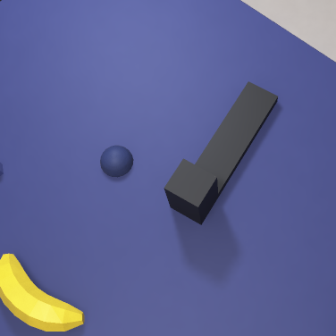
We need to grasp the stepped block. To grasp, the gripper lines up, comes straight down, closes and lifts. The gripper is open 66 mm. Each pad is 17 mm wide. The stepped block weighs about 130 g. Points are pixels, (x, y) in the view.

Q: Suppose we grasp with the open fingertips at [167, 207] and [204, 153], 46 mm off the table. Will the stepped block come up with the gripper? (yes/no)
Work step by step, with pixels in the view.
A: Way in: clear.
The fingers overlap it by 17 mm from their tips.
Width at the pads: 34 mm
Once gripped, the pads press on it head-on.
Weight: about 130 g
Center of mass: [211, 167], 37 mm horizontally from the middle of where it's gripped
The pads can hold that.
Answer: yes
